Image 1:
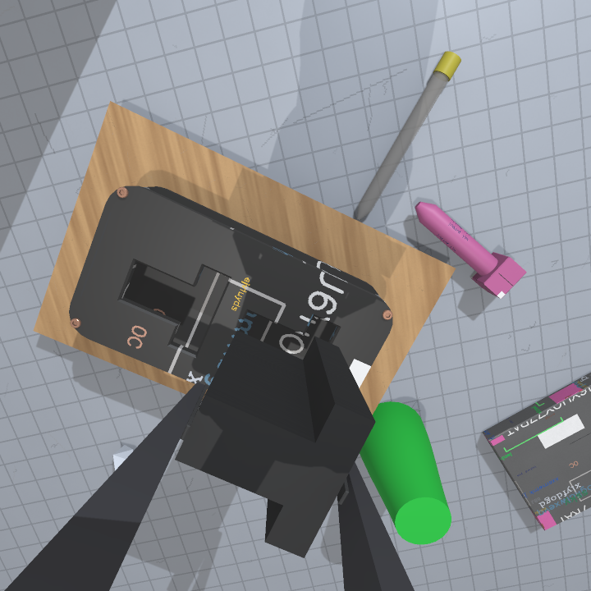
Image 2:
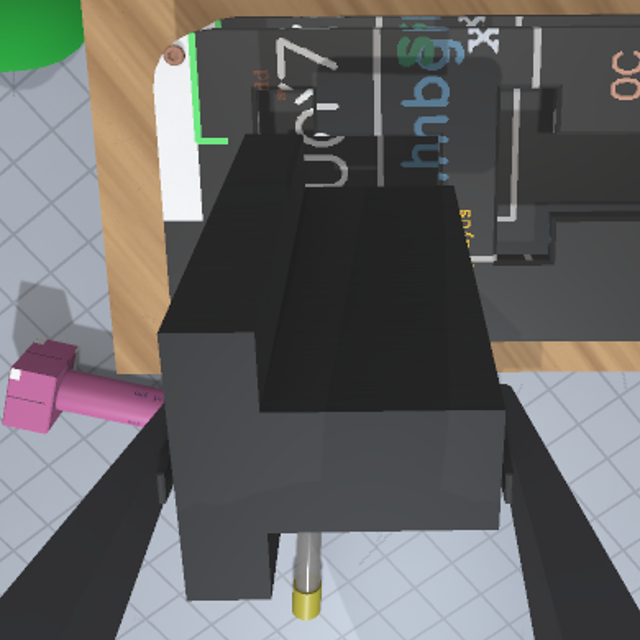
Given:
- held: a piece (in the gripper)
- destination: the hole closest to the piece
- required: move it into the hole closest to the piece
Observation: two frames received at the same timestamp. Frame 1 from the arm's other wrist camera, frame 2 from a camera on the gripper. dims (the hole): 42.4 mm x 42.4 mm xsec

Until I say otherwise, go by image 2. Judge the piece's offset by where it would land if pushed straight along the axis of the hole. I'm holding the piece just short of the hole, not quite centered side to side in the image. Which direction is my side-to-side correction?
Leftward.

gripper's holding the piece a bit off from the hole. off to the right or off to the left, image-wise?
to the right

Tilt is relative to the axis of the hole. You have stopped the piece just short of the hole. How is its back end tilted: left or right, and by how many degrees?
Right, 2°

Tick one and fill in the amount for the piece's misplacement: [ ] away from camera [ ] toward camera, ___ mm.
Away from camera, 1 mm

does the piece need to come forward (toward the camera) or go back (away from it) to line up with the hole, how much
forward, 1 mm

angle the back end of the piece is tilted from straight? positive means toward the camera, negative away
-6°

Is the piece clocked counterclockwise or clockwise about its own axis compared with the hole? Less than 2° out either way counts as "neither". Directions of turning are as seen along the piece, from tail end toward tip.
neither

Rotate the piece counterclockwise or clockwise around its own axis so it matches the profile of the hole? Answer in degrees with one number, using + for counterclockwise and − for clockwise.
0
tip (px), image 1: (273, 370)
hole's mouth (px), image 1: (279, 347)
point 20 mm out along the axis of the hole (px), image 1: (277, 364)
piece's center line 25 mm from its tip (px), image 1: (271, 392)
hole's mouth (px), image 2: (349, 178)
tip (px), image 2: (352, 228)
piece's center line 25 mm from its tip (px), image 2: (348, 291)
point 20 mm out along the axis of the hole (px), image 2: (344, 204)
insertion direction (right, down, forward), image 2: [0.00, -0.24, 0.97]
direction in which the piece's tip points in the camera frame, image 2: [-0.02, -0.34, 0.94]
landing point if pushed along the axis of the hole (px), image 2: (358, 184)
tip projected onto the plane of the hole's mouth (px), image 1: (276, 343)
